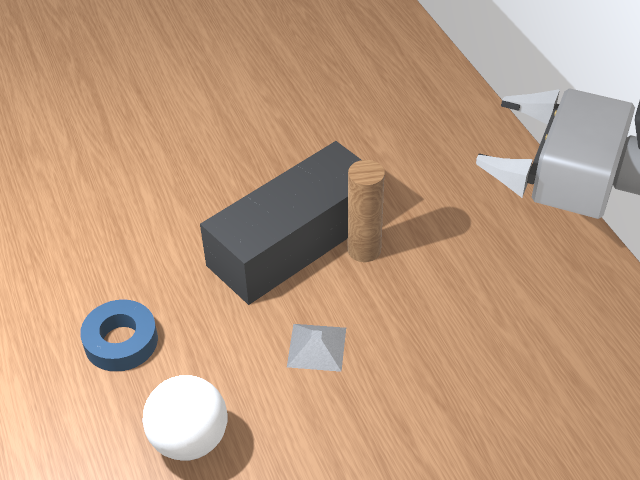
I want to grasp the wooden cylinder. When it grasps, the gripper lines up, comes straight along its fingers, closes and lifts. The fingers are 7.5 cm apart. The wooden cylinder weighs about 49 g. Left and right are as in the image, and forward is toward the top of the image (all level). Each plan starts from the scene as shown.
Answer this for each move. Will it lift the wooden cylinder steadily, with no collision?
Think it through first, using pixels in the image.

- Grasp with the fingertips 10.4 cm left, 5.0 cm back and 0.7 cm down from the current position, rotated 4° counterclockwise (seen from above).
Open fingertips: (364, 203) and (387, 146)
Their height above the table: 10.3 cm
Way in: clear.
The fingers overlap it by 0.7 cm from their tips.
They meet a corner or a slope.
That's too steep for friction to hold.
Answer: No

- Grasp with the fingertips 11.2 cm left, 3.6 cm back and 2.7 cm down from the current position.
Open fingertips: (351, 207) and (380, 153)
Their height above the table: 8.3 cm
Way in: clear.
The fingers overlap it by 1.9 cm from their tips.
Width at the pads: 3.2 cm
Once gripped, the pads press on it about 5° from head-on.
Weight: about 49 g
Center of mass: (365, 212)
The pads can hold that.
Answer: Yes
